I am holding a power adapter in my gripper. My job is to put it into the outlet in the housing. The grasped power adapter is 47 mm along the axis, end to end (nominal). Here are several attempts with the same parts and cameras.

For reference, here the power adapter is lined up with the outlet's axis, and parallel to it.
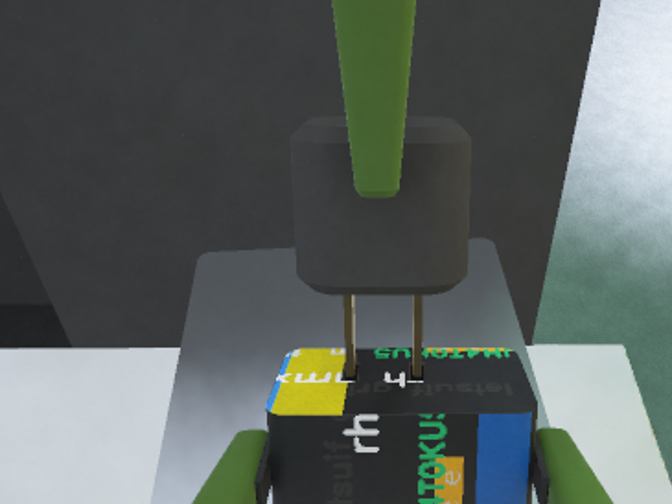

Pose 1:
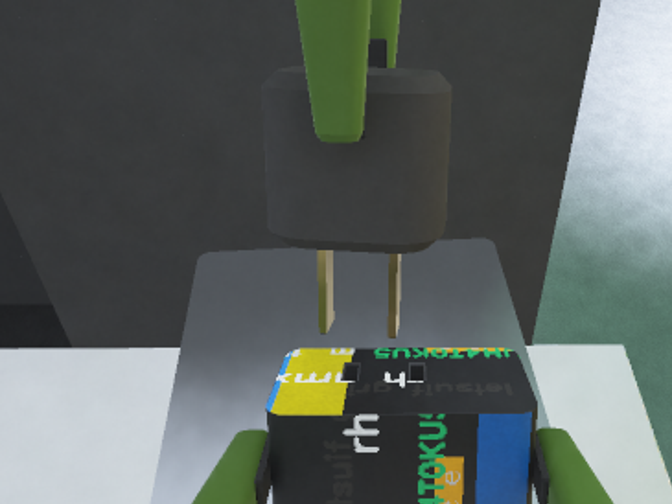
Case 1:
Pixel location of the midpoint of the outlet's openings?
(384, 371)
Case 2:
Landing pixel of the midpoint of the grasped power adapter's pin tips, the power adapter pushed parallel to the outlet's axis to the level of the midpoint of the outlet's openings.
(360, 371)
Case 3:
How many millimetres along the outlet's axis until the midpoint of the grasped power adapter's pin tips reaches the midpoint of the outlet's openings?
8.5 mm

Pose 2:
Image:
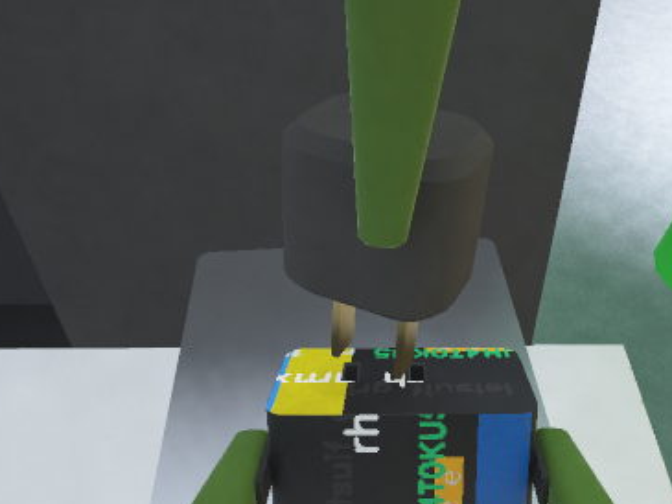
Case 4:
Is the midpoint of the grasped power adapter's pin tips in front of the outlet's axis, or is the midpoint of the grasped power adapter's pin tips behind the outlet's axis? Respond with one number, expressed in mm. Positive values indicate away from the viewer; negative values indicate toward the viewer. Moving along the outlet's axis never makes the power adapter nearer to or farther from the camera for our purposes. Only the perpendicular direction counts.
-0.9
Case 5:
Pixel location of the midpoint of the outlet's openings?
(384, 371)
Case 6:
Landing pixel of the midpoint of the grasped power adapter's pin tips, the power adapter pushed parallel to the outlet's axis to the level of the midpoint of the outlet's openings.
(372, 373)
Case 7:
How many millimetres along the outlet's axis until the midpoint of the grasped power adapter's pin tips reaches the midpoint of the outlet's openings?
3.0 mm

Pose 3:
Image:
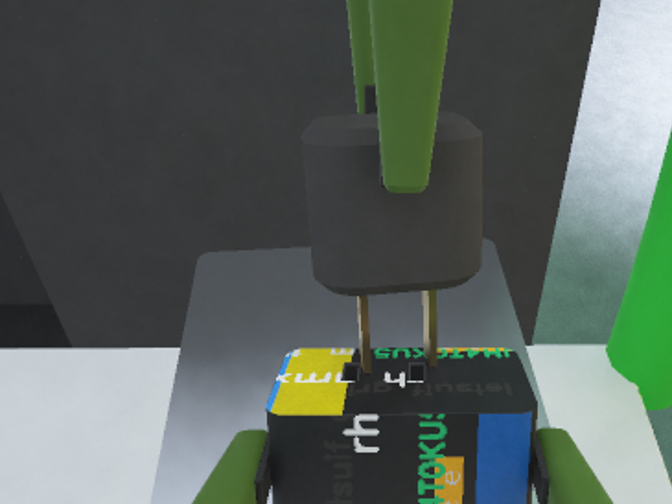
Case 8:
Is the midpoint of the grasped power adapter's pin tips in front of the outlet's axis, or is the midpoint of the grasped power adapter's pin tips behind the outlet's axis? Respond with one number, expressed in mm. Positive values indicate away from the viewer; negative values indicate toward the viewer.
2.0
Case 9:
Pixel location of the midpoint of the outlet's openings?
(384, 371)
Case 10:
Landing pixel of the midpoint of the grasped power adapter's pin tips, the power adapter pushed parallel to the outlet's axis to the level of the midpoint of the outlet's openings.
(398, 366)
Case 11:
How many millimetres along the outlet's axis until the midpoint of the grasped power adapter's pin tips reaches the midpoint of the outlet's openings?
0.5 mm

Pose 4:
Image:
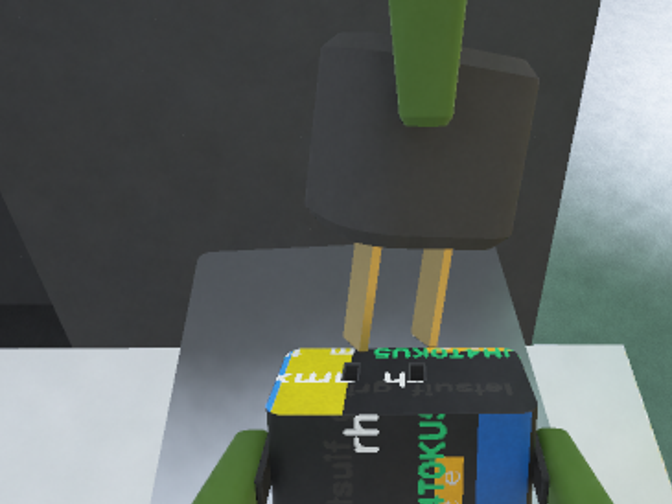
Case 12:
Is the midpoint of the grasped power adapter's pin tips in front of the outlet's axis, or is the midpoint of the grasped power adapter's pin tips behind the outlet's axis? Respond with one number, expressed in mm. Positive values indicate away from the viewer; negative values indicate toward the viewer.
-15.7
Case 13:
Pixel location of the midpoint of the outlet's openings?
(384, 371)
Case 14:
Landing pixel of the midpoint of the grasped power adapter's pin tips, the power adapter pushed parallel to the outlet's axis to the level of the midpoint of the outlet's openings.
(390, 411)
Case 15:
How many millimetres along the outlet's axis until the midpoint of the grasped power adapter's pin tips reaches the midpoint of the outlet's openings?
12.5 mm

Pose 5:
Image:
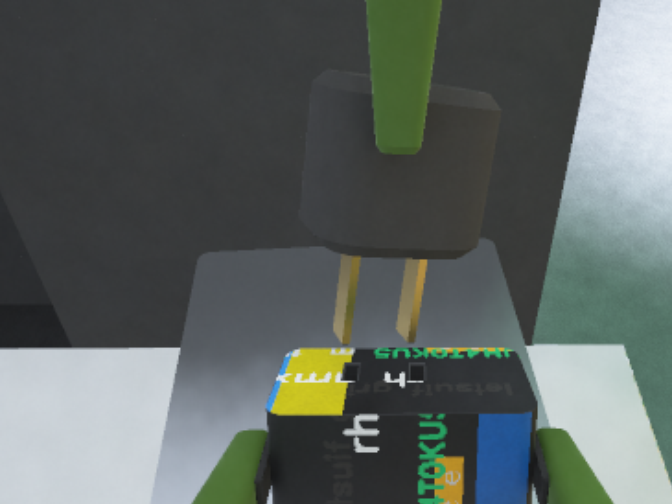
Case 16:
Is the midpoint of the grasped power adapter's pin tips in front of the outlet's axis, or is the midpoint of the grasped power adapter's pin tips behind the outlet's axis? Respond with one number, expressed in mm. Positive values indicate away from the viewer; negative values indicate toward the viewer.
-0.5
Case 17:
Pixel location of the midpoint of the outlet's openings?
(384, 371)
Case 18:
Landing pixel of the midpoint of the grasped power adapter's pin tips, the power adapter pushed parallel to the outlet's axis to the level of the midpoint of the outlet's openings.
(374, 372)
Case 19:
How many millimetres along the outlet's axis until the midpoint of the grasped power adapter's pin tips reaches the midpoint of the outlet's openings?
7.2 mm

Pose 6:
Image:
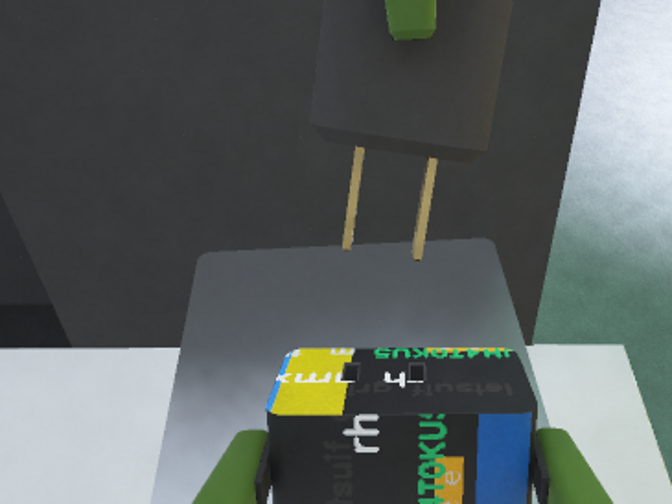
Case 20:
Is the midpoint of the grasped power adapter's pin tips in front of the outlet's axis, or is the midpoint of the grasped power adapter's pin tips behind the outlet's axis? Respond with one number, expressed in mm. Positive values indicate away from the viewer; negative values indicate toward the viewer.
0.2
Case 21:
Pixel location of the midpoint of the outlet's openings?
(384, 371)
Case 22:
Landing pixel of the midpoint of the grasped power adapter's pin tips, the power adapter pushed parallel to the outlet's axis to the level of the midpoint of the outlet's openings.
(382, 371)
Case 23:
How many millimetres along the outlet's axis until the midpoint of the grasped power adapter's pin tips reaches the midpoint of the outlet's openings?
23.6 mm
